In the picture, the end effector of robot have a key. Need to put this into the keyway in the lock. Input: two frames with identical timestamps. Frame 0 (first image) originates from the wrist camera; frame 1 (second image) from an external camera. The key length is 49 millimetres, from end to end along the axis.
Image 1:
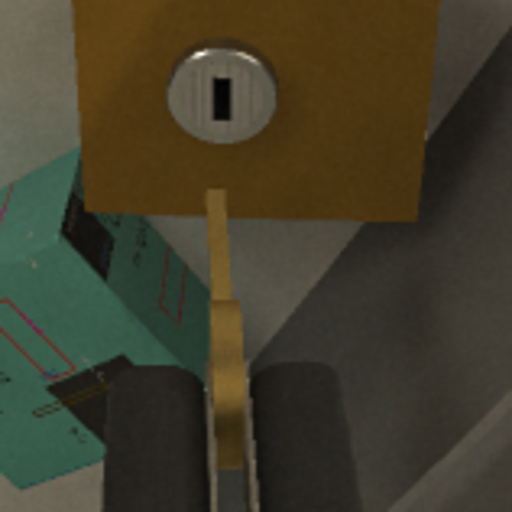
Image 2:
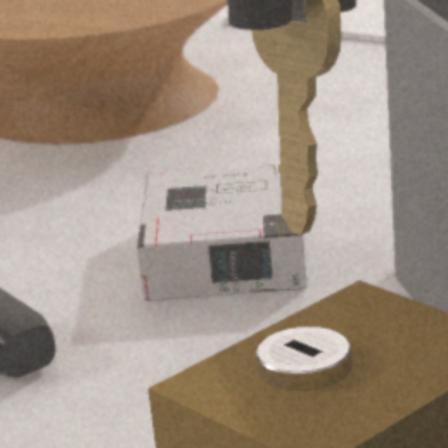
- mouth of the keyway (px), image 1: [221, 99]
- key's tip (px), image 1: [214, 198]
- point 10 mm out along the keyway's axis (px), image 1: [218, 132]
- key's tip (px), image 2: [301, 232]
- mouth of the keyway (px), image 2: [303, 348]
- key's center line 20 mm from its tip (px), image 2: [298, 129]
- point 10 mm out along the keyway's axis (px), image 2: [299, 303]
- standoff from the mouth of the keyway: 25 mm
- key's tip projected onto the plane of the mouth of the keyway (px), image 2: [309, 350]
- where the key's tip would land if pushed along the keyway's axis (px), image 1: [223, 107]

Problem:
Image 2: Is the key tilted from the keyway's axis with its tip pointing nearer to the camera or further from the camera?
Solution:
nearer

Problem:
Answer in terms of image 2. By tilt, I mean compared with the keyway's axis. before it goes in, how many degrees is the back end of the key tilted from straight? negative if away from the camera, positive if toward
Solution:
-5°

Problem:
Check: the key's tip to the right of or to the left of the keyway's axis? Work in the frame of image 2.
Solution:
right
